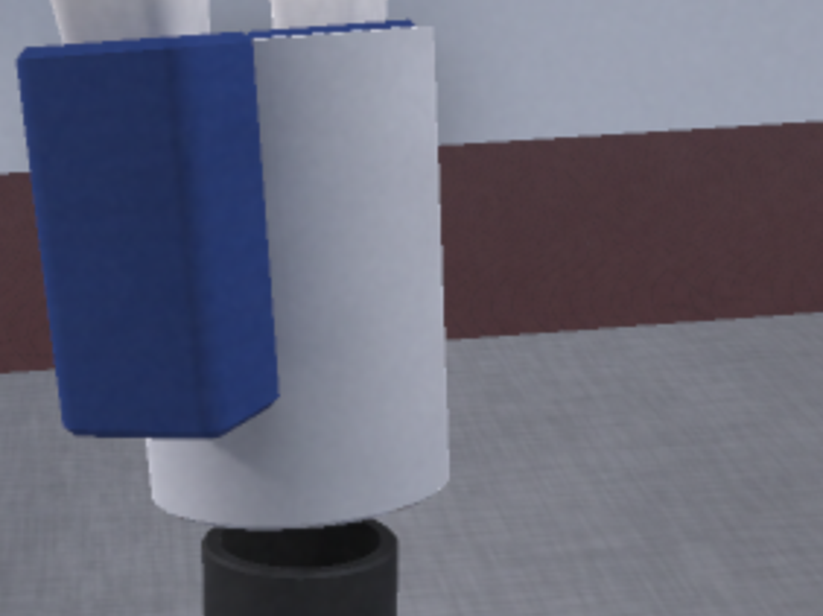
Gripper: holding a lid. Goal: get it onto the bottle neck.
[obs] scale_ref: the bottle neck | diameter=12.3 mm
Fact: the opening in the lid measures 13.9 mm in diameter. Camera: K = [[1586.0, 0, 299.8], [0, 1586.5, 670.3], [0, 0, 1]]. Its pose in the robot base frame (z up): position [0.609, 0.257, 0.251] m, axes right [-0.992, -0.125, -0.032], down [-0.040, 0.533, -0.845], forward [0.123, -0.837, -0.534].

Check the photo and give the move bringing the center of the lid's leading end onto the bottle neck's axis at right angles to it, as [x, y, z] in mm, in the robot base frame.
[0.0, 0.2, 0.0]
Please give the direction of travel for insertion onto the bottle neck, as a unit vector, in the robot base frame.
[0.02, 0.13, -0.99]
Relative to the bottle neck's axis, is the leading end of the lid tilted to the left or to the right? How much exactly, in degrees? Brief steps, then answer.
Leading end at (300, 486)
20 mm back along its center line: (276, 143)
If it were straight, that would be at (300, 144)
The difference has a component of 24.9 px to the left
At about 17.8 px/mm, that's 24.9 / 17.8 = 1.4 mm
Its tail end leans asin(1.4 / 20) = 4° that way, so its leading end points to the right
=> 4° right
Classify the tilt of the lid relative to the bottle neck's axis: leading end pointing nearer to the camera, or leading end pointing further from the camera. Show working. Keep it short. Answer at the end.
If it were straight, the lid would be seen about 72° from end-on
It's seen about 75° from end-on
Its tail end leans 75 - 72 = 3° further from the camera, so its leading end points nearer to the camera
=> nearer
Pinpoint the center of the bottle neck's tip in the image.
(300, 538)
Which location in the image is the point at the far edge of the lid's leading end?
(301, 450)
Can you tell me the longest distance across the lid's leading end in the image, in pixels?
297
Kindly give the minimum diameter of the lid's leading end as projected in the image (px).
79
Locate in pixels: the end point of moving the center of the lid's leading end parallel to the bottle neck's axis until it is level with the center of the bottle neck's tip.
(300, 537)
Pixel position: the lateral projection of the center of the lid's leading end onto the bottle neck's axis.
(300, 487)
